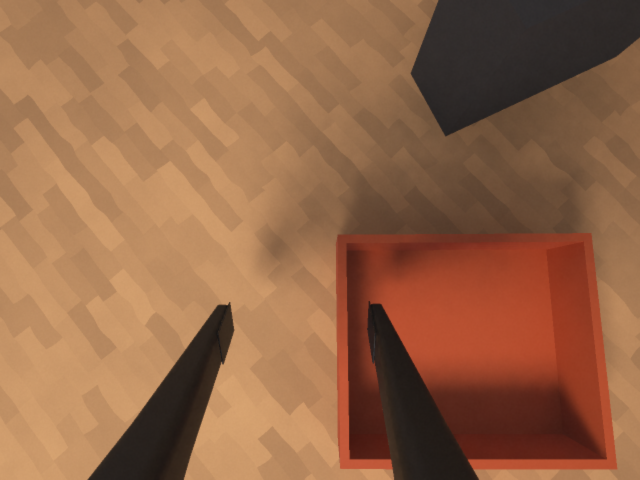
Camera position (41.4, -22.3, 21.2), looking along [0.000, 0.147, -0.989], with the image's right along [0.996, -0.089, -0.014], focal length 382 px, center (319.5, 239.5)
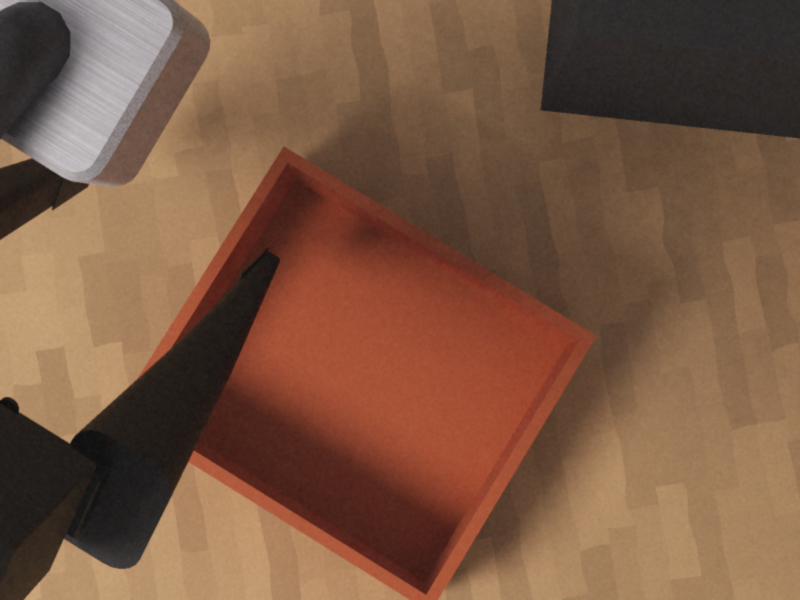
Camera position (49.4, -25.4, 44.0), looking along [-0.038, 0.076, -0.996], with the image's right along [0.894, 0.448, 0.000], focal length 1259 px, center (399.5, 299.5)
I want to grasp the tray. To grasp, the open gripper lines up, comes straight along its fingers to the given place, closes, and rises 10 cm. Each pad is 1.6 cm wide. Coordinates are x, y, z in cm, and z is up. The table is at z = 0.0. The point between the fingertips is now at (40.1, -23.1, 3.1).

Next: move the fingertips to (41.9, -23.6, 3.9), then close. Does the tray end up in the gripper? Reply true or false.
false

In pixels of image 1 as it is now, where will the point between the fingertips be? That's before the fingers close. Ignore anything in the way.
(340, 324)

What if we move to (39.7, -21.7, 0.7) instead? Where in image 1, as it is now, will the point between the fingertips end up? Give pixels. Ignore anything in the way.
(294, 288)

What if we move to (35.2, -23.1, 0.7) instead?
(210, 322)

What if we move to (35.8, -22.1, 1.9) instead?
(214, 303)
